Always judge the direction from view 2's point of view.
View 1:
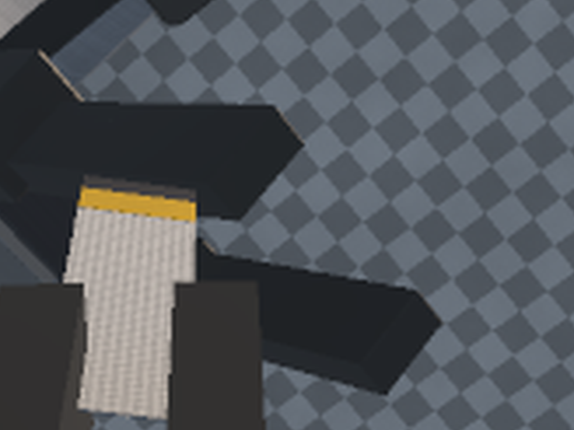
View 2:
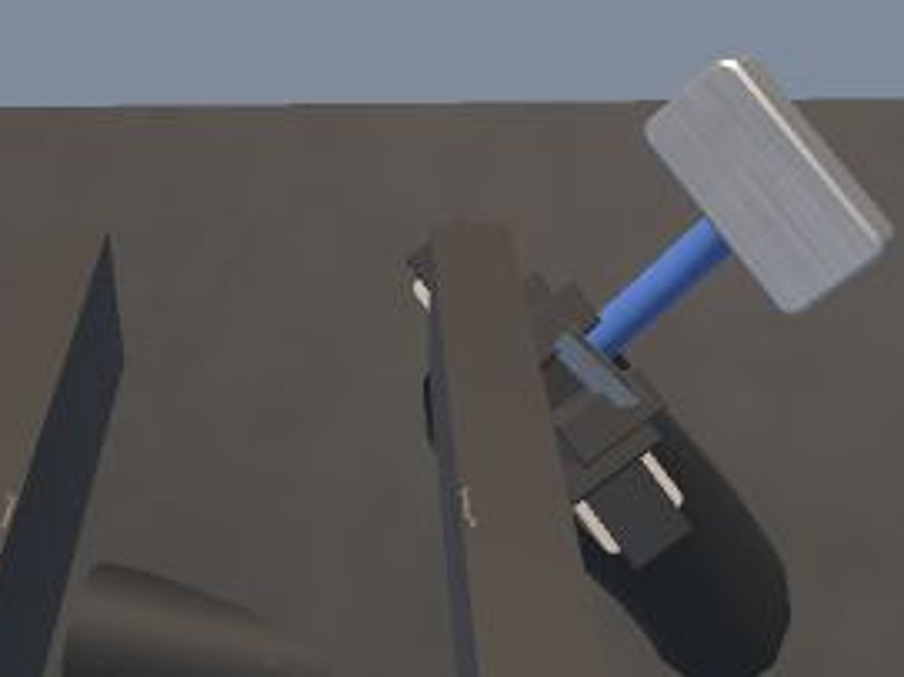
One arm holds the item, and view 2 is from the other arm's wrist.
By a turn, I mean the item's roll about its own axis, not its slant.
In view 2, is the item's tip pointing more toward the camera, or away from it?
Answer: toward
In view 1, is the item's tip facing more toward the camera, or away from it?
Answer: away
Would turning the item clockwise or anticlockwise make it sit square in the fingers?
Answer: clockwise
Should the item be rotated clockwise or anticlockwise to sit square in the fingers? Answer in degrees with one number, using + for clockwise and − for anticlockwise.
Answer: +9
